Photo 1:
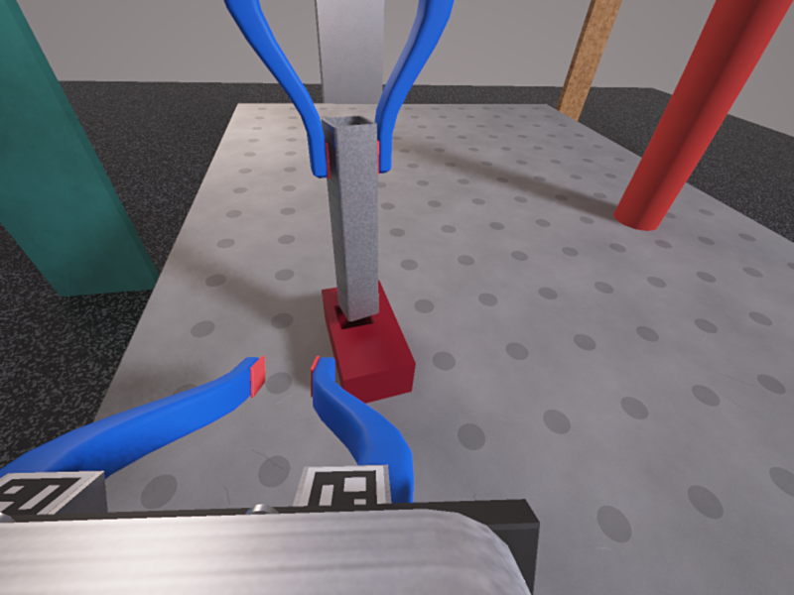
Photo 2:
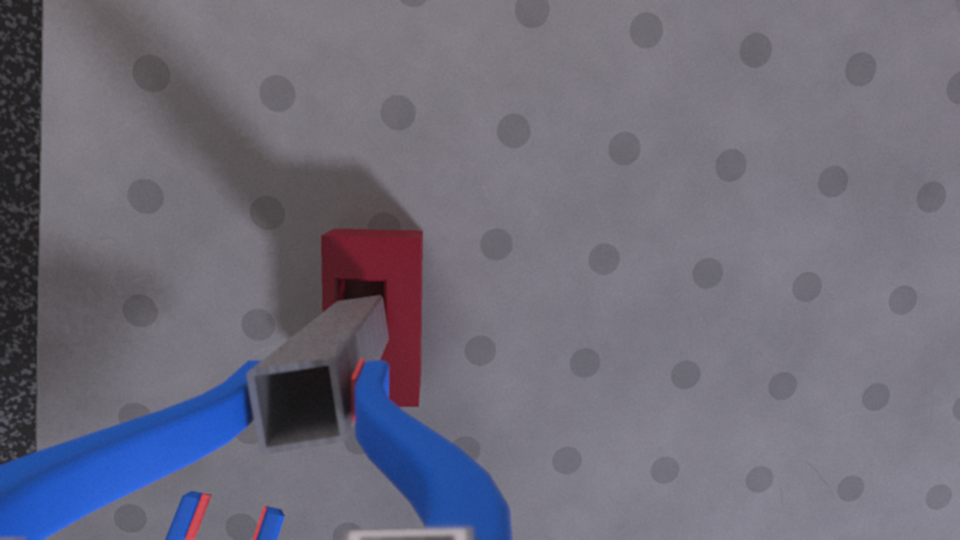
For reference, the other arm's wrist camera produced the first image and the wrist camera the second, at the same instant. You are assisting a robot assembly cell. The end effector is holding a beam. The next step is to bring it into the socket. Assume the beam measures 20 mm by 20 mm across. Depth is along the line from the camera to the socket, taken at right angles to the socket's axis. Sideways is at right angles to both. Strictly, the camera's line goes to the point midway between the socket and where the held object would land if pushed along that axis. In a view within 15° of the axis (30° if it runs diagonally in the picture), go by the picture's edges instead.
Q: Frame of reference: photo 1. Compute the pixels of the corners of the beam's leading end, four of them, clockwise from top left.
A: x=337, y=303, x=366, y=295, x=379, y=312, x=349, y=322
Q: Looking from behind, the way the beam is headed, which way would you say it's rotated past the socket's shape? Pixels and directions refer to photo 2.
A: Counterclockwise.
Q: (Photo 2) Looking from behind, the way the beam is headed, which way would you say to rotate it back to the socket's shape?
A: Clockwise.
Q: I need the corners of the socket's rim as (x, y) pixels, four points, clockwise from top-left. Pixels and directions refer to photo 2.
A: x=337, y=280, x=384, y=281, x=384, y=326, x=337, y=325
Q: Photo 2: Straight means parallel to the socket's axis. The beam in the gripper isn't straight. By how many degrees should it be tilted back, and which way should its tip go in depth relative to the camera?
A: 5°, tip toward the camera
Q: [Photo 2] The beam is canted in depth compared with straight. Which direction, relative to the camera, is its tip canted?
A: Away from the camera
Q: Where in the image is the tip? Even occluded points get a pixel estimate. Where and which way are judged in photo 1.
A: x=358, y=308
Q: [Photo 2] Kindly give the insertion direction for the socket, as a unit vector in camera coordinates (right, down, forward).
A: [-0.08, -0.17, 0.98]
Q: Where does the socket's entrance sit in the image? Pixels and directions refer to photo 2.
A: x=360, y=303
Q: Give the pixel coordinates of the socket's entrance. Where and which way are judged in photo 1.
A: x=353, y=314
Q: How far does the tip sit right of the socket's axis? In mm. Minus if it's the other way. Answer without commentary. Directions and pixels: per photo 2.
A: 4.2
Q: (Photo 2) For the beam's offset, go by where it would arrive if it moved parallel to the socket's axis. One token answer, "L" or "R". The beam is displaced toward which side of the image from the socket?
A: R
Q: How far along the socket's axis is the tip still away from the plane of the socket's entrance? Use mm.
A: 10.3 mm
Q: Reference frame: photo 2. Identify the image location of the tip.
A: x=362, y=321
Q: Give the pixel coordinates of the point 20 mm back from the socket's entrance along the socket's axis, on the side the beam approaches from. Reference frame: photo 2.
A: x=353, y=315
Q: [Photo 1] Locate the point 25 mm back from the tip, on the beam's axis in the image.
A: x=356, y=275
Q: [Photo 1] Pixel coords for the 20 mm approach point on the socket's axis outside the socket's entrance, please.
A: x=352, y=291
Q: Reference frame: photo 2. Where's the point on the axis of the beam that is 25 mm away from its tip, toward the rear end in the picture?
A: x=353, y=333
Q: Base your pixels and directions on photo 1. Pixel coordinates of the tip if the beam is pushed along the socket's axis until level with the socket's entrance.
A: x=358, y=319
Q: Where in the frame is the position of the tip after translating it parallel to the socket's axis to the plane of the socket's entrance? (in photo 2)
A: x=365, y=315
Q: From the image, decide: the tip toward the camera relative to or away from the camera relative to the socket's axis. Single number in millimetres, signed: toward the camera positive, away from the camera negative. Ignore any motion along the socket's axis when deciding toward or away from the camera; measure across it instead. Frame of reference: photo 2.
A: -3.6
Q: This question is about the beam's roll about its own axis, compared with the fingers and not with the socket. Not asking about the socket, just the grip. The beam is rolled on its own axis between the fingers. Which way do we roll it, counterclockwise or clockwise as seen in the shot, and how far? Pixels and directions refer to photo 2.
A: Clockwise, 9°
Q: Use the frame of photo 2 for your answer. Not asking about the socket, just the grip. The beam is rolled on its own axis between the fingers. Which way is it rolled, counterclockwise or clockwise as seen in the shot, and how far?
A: Counterclockwise, 9°
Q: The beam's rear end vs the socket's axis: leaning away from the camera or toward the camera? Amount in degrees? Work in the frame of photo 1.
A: 5° away
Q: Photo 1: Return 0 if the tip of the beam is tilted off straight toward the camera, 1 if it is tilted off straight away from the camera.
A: 0
